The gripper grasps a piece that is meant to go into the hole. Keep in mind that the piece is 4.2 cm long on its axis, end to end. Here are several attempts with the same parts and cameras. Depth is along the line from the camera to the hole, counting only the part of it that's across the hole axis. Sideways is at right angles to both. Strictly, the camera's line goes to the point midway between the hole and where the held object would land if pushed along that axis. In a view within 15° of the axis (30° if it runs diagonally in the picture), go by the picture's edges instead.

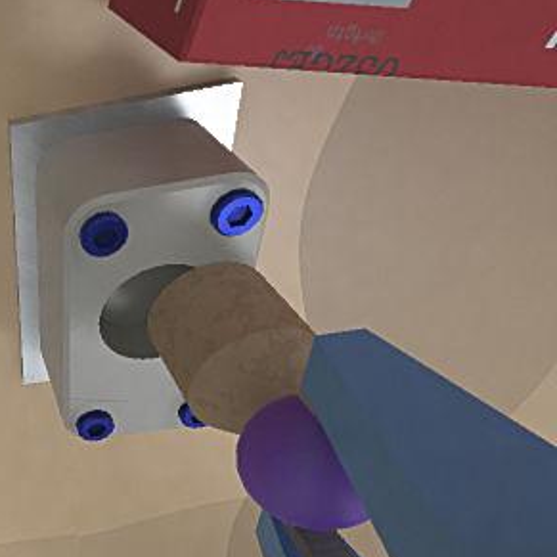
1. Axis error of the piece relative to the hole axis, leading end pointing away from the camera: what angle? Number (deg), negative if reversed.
1

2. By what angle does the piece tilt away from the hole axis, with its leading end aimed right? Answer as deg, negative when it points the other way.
-1
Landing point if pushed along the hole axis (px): (204, 309)
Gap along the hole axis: 0.3 mm

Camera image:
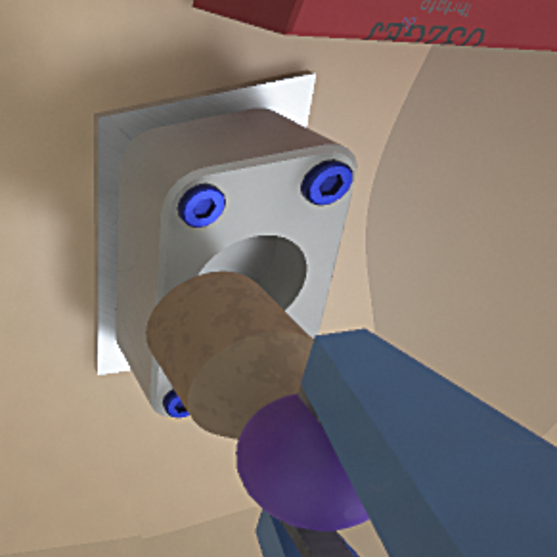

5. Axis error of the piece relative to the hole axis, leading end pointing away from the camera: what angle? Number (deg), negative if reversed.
0

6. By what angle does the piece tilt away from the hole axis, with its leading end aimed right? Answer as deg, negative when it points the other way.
0
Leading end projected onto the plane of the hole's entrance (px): (183, 296)
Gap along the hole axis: 8.4 mm

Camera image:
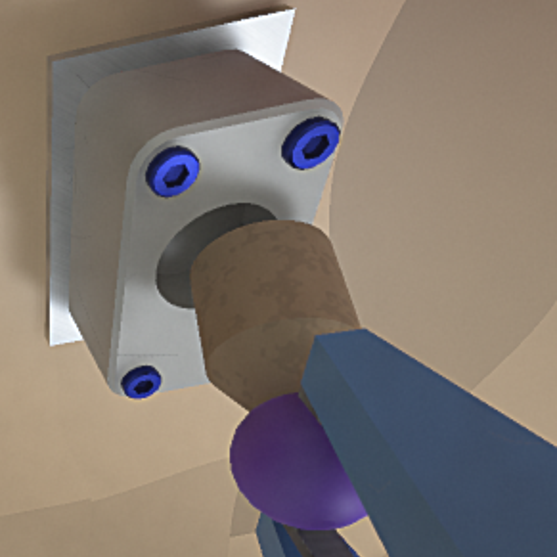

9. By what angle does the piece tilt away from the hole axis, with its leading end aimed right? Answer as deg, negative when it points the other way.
19
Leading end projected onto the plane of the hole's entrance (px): (246, 254)
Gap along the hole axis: 3.1 mm

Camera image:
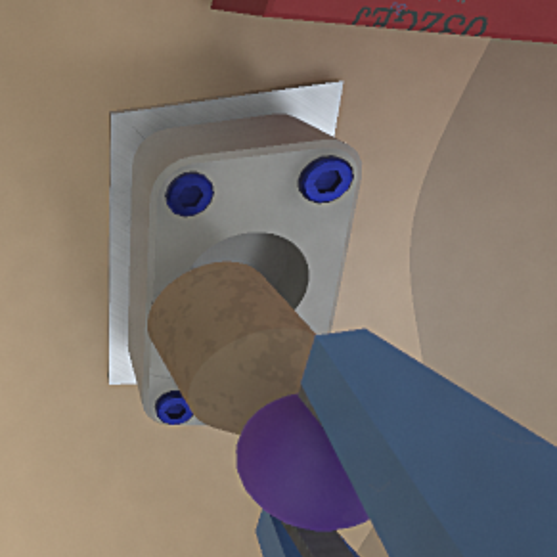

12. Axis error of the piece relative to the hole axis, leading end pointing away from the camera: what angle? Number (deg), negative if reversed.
-14

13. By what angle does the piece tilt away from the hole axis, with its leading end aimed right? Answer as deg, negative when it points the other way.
-4
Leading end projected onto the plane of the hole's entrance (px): (196, 294)
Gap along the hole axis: 6.7 mm
